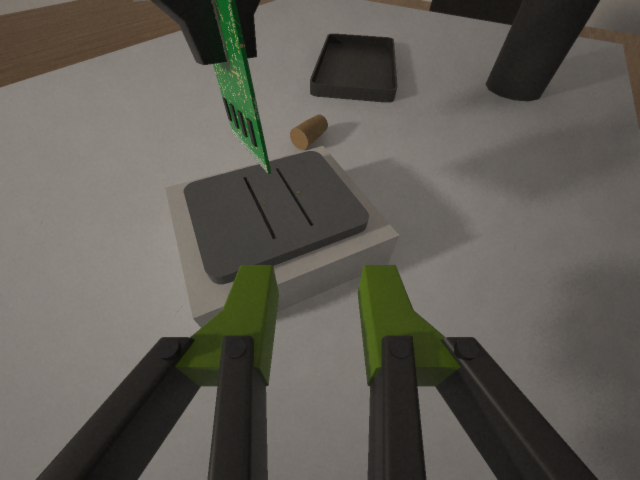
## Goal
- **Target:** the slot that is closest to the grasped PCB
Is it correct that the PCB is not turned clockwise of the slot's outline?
Yes
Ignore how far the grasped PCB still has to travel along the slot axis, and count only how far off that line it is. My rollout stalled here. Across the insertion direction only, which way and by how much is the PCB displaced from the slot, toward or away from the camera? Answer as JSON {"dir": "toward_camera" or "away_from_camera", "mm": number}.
{"dir": "toward_camera", "mm": 2.8}
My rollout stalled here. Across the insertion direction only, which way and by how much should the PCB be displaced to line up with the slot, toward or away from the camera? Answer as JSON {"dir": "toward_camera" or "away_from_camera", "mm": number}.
{"dir": "away_from_camera", "mm": 2.8}
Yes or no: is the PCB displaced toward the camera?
Yes
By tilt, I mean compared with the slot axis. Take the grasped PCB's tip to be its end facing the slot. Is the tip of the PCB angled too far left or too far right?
Too far right
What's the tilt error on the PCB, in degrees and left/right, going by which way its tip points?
2° right
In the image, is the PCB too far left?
No
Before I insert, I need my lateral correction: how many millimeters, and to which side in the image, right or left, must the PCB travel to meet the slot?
1.4 mm, left
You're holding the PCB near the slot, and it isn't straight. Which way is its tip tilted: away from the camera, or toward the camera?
toward
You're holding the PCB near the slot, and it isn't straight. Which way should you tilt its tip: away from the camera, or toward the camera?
away
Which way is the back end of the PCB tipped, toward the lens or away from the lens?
Away from the lens
